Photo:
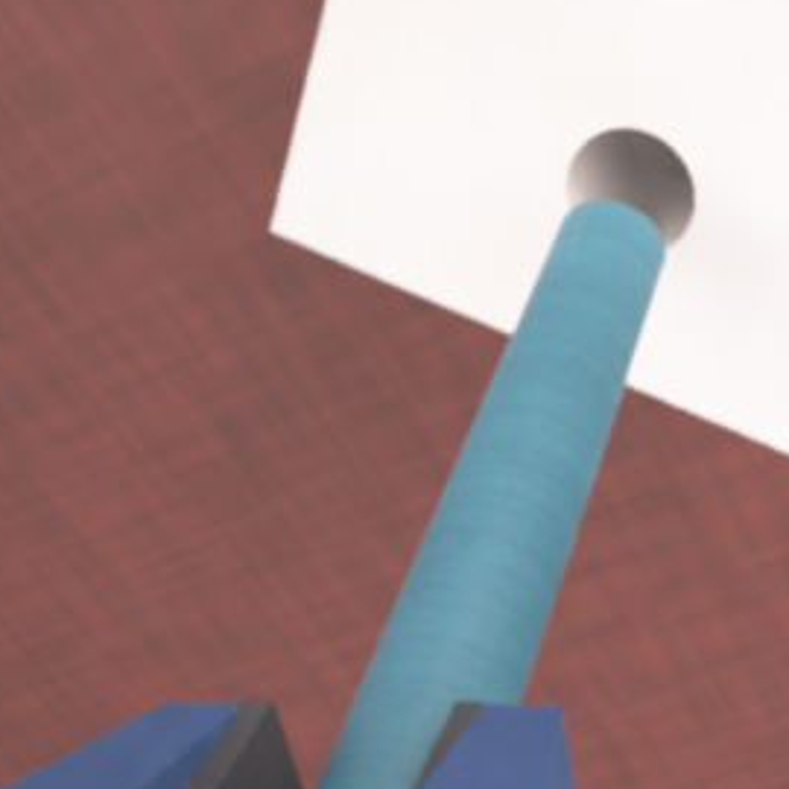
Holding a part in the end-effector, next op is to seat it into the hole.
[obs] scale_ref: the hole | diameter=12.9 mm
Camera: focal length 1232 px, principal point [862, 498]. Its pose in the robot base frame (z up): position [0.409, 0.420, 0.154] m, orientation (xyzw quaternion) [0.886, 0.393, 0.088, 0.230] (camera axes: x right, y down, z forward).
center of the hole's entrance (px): [630, 194]
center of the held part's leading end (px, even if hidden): [615, 236]
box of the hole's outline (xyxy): [565, 127, 695, 257]
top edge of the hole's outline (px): [624, 127]
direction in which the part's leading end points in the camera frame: [0.10, -0.75, 0.66]
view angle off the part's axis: 40 degrees
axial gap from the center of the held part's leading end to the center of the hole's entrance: 8.3 mm
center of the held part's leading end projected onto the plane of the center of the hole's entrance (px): [632, 212]
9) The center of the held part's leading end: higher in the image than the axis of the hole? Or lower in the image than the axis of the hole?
lower
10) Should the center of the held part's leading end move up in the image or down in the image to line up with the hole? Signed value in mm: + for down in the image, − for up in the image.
-1.8
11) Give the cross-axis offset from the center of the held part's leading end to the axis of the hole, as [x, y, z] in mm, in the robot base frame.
[-1.4, 1.2, 0.0]
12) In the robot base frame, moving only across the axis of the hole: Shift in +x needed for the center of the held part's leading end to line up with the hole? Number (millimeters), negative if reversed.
-1.4
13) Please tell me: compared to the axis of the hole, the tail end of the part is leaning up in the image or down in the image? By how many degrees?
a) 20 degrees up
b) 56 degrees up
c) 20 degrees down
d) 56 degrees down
c
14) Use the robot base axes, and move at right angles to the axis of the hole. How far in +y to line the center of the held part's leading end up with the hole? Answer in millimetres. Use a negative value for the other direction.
1.2
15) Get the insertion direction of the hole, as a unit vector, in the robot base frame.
[0.00, 0.00, -1.00]
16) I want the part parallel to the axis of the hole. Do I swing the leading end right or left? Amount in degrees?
left, 4 degrees
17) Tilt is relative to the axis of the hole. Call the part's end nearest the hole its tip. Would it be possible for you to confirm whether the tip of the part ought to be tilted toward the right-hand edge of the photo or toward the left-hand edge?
It ought to be tilted toward the left-hand edge.
